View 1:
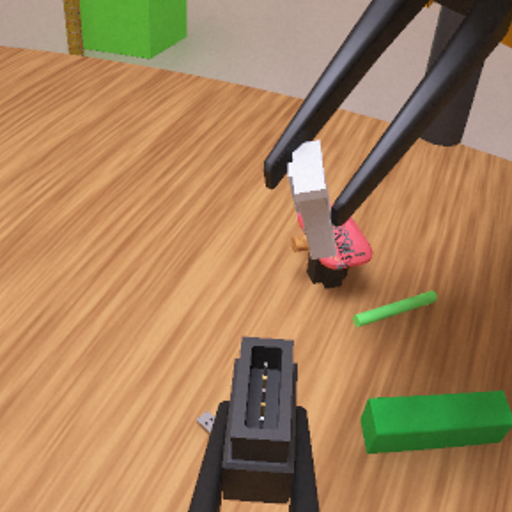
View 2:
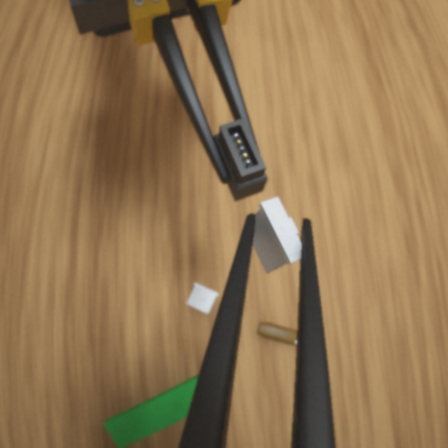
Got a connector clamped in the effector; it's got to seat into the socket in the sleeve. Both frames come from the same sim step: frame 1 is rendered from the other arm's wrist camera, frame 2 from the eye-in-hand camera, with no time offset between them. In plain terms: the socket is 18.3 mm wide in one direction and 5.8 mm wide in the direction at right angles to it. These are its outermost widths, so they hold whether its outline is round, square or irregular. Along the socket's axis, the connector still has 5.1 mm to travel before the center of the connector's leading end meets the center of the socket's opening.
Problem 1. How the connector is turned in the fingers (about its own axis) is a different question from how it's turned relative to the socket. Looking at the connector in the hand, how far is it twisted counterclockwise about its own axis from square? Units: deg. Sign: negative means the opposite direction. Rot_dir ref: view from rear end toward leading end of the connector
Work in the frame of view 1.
+33.9

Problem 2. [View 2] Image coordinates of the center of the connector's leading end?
(261, 246)

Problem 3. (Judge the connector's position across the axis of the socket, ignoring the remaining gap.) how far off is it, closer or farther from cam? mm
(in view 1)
farther, 39.1 mm

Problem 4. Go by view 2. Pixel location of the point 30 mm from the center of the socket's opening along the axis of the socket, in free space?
(252, 102)

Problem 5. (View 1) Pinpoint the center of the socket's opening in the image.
(264, 385)

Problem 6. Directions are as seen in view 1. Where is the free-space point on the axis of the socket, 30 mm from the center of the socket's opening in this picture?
(273, 261)

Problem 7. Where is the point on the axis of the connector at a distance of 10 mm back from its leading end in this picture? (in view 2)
(273, 237)

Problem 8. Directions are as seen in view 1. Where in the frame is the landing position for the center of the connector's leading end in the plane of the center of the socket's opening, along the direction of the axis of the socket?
(319, 250)

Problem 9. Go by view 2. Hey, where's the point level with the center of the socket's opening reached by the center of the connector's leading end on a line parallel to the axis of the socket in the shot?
(259, 250)

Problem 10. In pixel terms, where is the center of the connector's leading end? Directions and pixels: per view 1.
(322, 232)

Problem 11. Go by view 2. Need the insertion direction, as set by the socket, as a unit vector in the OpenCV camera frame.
[-0.17, 0.45, 0.87]

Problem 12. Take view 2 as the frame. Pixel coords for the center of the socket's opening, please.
(242, 146)

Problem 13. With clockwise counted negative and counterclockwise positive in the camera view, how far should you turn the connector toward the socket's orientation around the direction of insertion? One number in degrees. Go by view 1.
-2.0°

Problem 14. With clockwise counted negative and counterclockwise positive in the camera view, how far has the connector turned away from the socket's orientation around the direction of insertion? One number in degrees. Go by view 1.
+2.0°

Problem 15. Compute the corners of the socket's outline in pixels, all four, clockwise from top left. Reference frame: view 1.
(252, 345), (282, 347), (278, 429), (244, 427)

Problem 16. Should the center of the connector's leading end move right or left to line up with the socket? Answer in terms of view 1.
left

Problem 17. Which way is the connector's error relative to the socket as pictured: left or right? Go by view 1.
Right

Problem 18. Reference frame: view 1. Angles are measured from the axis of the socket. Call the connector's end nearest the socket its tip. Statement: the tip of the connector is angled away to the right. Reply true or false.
true

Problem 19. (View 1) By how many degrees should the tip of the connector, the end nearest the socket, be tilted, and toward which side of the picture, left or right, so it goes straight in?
15.4° to the left

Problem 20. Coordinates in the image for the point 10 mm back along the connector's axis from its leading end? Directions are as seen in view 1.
(314, 195)

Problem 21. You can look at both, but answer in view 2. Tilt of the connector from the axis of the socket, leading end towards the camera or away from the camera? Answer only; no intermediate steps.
towards

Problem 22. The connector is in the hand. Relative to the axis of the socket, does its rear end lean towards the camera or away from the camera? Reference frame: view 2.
away
